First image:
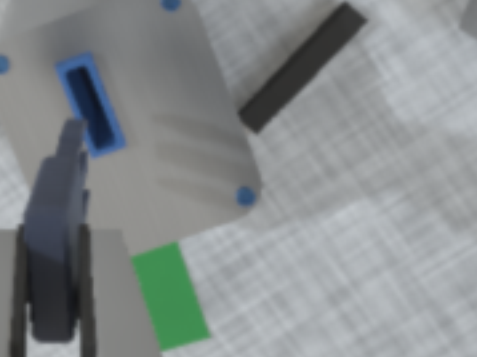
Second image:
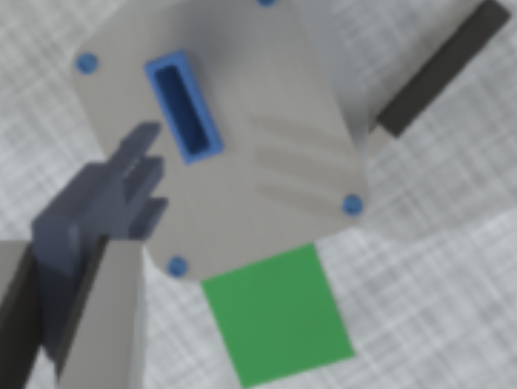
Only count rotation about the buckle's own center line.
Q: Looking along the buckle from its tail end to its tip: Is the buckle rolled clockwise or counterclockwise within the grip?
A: Counterclockwise
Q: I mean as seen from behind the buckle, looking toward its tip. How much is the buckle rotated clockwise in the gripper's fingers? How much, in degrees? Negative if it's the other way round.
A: -3
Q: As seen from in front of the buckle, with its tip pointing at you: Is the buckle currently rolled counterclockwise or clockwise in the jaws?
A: Clockwise
